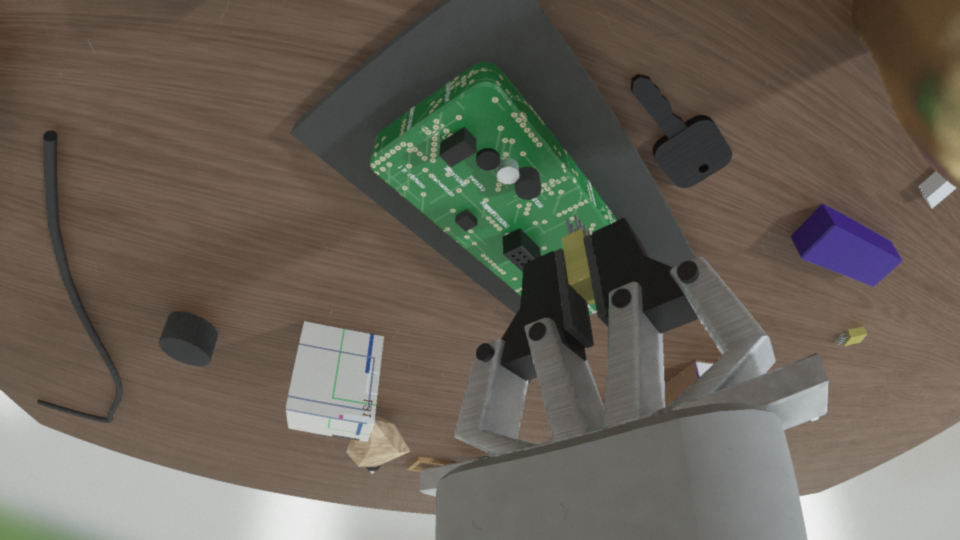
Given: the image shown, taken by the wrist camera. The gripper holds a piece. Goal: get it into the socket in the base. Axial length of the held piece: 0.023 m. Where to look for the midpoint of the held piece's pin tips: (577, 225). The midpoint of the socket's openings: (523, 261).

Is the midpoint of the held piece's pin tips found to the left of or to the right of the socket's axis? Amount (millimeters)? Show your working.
Leading end at (577, 225), socket at (523, 261)
Gap along the axis ≈ 6.4 mm
Pushed straight in, it lands at (574, 209)
Its miss has a component of 58.0 px to the right
Scale that way ≈ 3.32 px/mm
Offset = 58.0 / 3.32 = 17.5 mm
Final answer: right, 17.5 mm
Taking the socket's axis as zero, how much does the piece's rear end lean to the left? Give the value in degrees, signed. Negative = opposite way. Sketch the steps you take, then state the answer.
Leading end at (577, 225)
20 mm back along its center line: (588, 282)
If it were straight, that would be at (588, 282)
The difference has a component of 0.1 px to the right
At about 3.98 px/mm, that's 0.1 / 3.98 = 0.0 mm
Its rear end leans asin(0.0 / 20) = 0° that way
Final answer: 0
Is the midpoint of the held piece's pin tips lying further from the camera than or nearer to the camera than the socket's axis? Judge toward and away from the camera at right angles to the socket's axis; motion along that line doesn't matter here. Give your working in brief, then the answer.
Leading end at (577, 225), socket at (523, 261)
Gap along the axis ≈ 6.4 mm
Pushed straight in, it lands at (574, 209)
Its miss has a component of 44.7 px nearer to the camera
Scale that way ≈ 2.24 px/mm
Offset = 44.7 / 2.24 = 20.0 mm
Final answer: nearer
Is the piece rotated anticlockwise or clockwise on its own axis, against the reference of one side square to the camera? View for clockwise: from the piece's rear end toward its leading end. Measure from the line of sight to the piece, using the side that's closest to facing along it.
anticlockwise
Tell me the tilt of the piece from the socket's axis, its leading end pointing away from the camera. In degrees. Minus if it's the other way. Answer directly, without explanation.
0
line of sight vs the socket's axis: 50 deg
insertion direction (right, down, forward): [0.00, -0.78, 0.63]
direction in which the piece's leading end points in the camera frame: [-0.01, -0.78, 0.63]
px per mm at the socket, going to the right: 3.1
